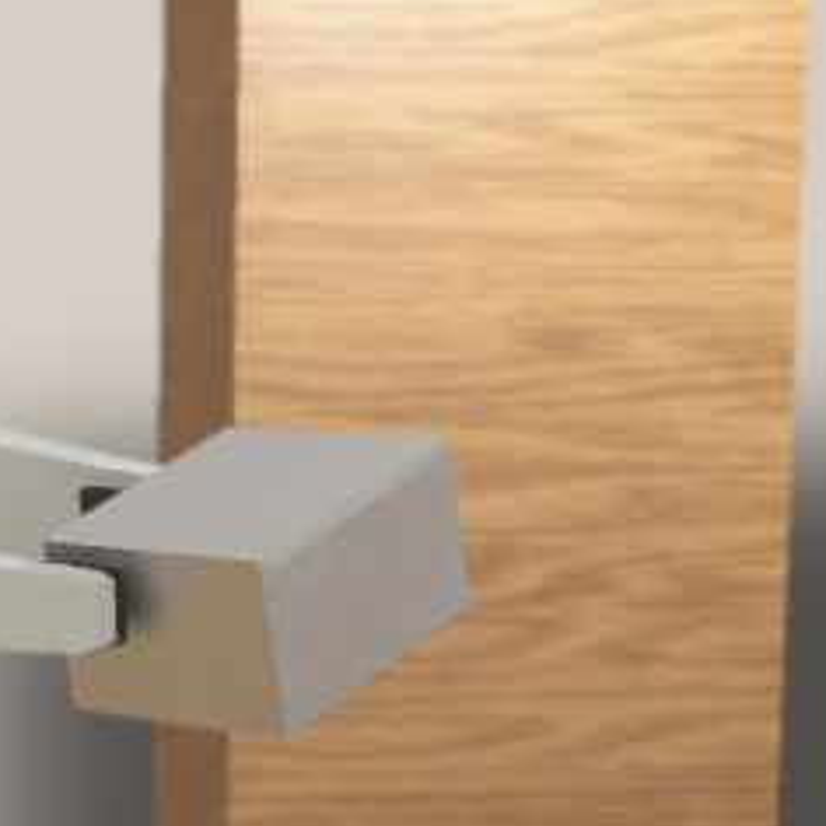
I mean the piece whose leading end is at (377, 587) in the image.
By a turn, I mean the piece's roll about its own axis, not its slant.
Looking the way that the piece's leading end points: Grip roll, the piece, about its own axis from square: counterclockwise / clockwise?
Clockwise
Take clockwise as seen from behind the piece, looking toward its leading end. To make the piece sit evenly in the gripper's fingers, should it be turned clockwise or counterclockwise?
Counterclockwise
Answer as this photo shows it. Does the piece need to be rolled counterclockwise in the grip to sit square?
No
